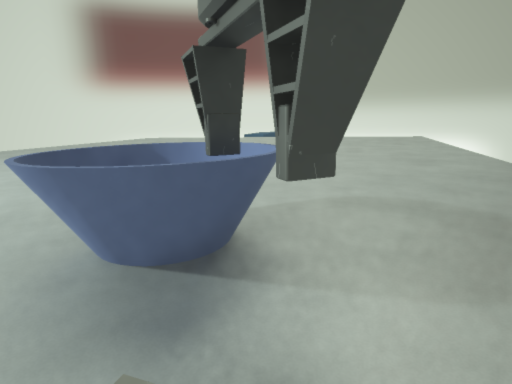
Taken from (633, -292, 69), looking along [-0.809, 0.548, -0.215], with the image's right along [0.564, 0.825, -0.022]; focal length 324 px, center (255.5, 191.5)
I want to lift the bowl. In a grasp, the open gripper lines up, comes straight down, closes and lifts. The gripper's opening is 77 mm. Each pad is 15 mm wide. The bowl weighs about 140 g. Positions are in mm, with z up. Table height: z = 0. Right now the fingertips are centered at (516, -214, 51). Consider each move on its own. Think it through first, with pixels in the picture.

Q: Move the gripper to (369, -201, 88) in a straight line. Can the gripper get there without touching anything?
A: Path of the gripper's tip: (253, 162) to (163, 98)
Height above the table: 51 mm to 88 mm
Nothing is in the way.
Answer: Yes

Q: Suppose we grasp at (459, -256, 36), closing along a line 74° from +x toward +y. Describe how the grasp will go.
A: Open fingertips: (39, 195) and (200, 182)
Their height above the table: 36 mm
Way in: a finger hits the bowl at (7, 163).
Answer: A finger hits the bowl on the way in.
